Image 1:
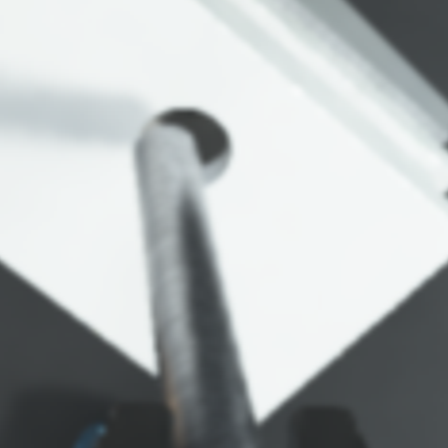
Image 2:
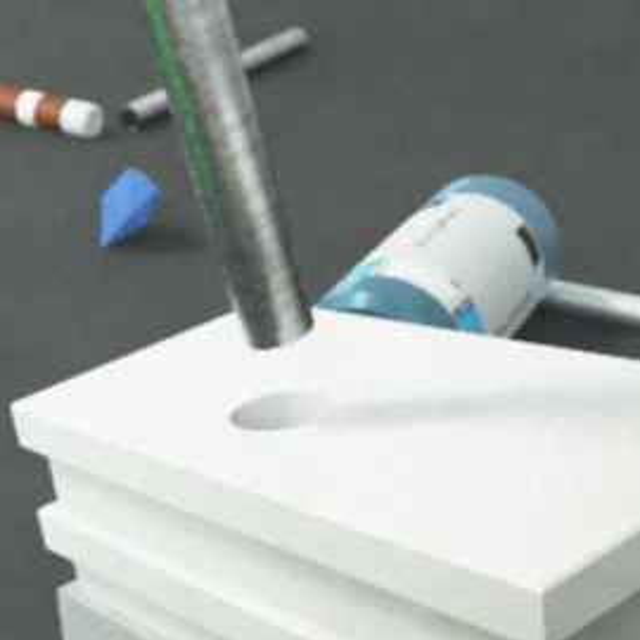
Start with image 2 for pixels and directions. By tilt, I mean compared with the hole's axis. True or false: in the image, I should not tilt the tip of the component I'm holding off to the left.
False

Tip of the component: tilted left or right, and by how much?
Right by 8°

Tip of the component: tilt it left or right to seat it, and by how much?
Left by 8°

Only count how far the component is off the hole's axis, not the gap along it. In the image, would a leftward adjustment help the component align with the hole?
Yes

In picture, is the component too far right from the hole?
Yes

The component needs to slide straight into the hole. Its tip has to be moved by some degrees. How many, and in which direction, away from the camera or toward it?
7 degrees, toward the camera.

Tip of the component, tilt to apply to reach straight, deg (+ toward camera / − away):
7°

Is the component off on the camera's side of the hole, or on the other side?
the camera's side

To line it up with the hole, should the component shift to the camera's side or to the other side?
the other side

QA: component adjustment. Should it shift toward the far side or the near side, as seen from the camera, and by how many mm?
Far side, 5 mm
